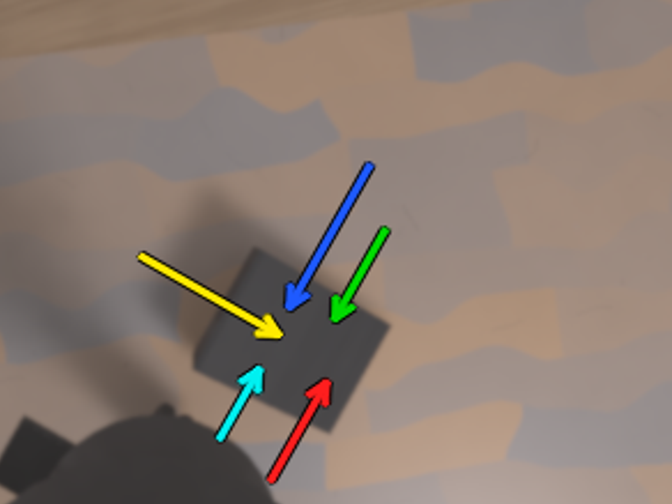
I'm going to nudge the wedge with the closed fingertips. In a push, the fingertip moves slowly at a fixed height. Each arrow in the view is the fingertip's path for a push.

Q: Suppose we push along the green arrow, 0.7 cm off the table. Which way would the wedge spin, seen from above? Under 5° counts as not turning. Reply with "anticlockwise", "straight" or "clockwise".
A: clockwise
